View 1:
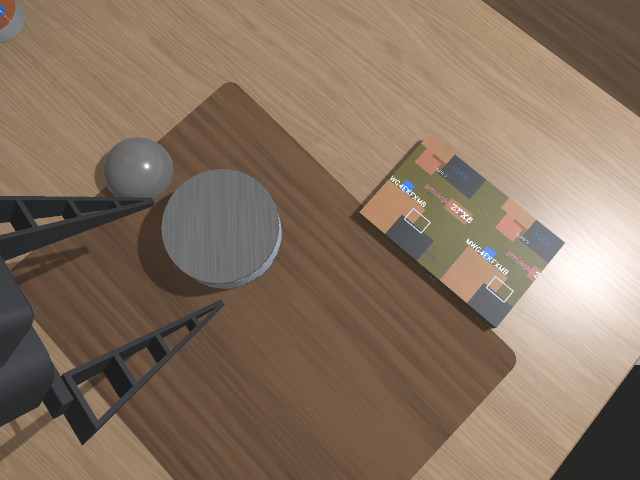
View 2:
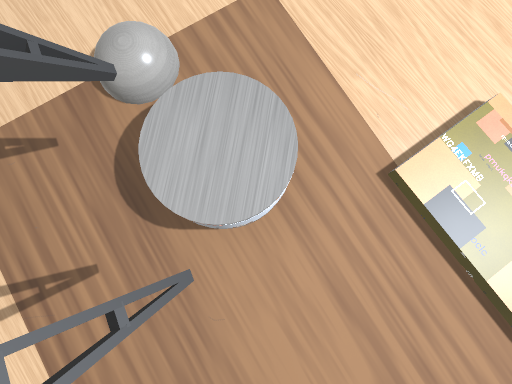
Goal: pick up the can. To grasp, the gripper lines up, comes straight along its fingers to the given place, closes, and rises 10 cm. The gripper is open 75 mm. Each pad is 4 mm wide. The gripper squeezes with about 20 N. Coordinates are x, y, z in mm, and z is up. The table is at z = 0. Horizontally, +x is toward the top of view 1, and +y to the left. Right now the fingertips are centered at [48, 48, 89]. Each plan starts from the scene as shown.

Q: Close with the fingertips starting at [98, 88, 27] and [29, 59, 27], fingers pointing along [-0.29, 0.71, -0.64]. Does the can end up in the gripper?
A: No.

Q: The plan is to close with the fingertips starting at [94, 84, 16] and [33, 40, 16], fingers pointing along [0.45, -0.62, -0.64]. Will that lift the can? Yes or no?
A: No

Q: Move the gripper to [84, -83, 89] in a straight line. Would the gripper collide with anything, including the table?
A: No.

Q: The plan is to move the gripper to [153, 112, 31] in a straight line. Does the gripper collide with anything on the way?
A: No
